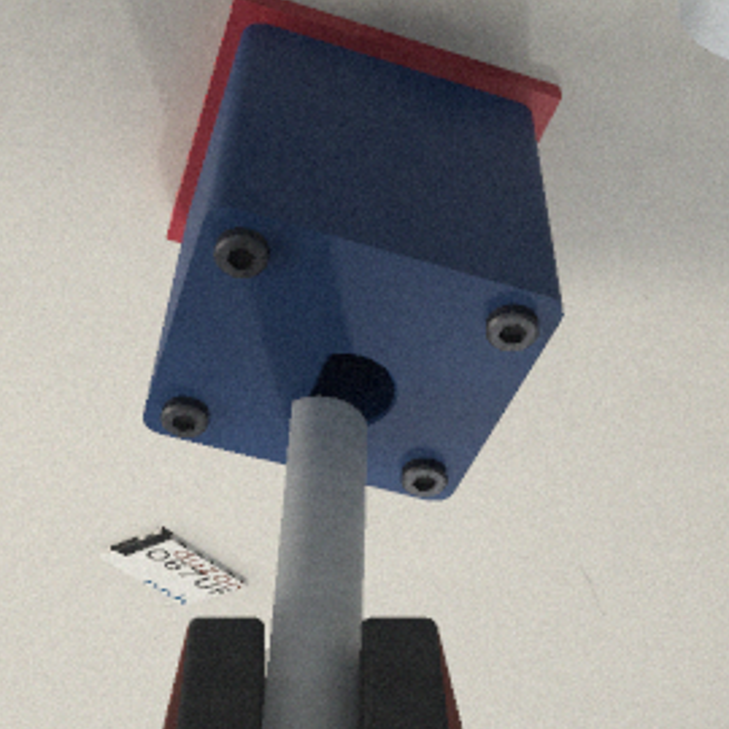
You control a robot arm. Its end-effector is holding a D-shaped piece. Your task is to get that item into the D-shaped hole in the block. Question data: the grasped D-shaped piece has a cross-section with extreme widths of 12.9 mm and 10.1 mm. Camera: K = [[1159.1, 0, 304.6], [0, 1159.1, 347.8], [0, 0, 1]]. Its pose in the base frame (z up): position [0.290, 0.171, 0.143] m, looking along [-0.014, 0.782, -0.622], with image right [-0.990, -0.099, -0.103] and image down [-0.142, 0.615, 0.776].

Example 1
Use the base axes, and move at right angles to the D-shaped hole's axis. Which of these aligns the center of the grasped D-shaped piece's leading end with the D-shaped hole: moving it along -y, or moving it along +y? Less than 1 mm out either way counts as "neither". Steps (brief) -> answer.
Move right ≈ 3.0 mm, along [-1.00, -0.08, -0.04]
Move to the far side ≈ -6.5 mm, along [-0.09, 0.99, 0.15]
y: 3.0 × -0.08 + -6.5 × 0.99 = -6.7 mm
So: -y
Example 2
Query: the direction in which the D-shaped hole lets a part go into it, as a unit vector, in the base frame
[0.03, 0.15, -0.99]
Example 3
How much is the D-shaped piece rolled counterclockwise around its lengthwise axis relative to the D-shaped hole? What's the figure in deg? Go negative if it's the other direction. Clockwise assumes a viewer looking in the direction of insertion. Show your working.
Across its tip, its midline runs from (289, 423) to (351, 426)
Matched to the D-shaped hole, that would run from (291, 417) to (349, 432)
So it's rolled about 18° counterclockwise
So: +18
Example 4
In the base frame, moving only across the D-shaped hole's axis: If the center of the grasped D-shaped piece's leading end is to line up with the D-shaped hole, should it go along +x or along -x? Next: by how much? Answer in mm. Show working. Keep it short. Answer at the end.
Move right ≈ 3.0 mm, along [-1.00, -0.08, -0.04]
Move to the far side ≈ -6.5 mm, along [-0.09, 0.99, 0.15]
x: 3.0 × -1.0 + -6.5 × -0.09 = -2.4 mm
So: 2.4 mm -x
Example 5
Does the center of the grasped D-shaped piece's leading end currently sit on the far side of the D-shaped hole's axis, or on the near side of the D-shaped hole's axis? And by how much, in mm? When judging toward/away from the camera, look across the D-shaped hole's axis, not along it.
6.5 mm to the far side
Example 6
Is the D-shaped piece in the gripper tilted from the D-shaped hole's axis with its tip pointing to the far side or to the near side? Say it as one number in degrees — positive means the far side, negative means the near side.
0
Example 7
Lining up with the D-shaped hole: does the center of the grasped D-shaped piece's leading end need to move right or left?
right
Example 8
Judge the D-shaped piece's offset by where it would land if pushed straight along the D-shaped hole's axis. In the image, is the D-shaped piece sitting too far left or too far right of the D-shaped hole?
Left
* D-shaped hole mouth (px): (344, 391)
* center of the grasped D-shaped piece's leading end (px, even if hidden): (320, 425)
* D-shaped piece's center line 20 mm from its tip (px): (312, 542)
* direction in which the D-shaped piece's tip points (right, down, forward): [0.06, -0.68, 0.73]
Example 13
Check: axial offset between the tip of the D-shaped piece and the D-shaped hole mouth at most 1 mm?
yes
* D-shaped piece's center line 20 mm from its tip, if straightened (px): (312, 542)
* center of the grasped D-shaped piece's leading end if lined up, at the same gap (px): (344, 392)
